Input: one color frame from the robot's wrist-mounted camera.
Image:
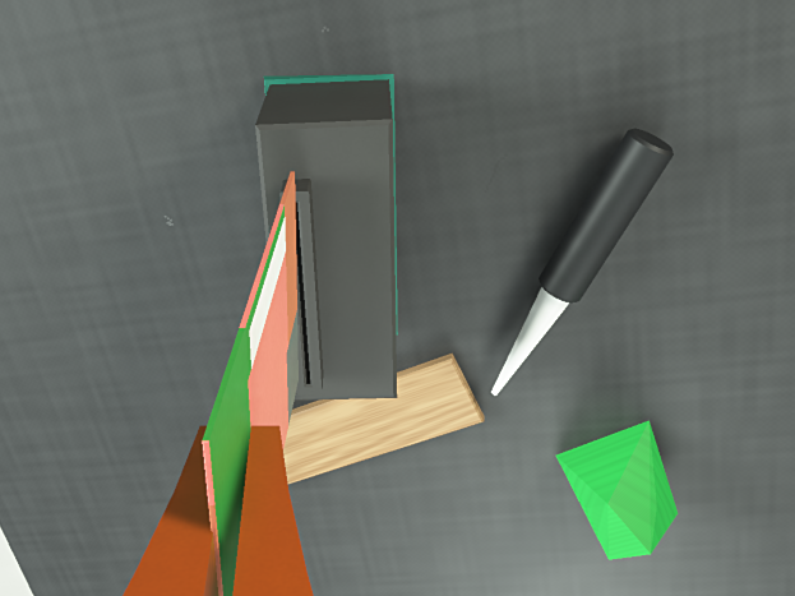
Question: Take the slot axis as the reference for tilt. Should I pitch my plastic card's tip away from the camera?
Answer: Yes.
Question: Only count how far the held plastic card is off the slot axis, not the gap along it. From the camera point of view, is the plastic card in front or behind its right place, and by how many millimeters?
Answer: In front, 20 mm
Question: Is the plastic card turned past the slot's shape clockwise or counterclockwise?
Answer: clockwise
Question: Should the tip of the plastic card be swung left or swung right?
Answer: It should be swung left.
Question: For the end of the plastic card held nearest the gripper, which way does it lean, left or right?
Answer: left
